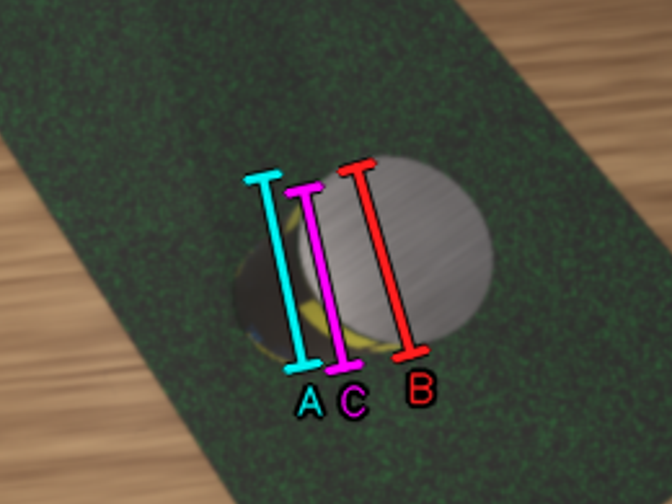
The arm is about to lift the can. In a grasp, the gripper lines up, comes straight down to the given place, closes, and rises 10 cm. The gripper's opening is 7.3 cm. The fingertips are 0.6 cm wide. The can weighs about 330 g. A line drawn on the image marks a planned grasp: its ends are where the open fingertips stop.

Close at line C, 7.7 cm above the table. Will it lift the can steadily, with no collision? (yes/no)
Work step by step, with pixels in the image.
Open fingertips: (303, 189) and (344, 367)
Way in: clear.
The fingers overlap it by 4.5 cm from their tips.
Width at the pads: 6.4 cm
Once gripped, the pads press on it about 10° from head-on.
Weight: about 330 g
Center of mass: (337, 278), 1.2 cm horizontally from the middle of where it's gripped
The pads can hold that.
Answer: yes
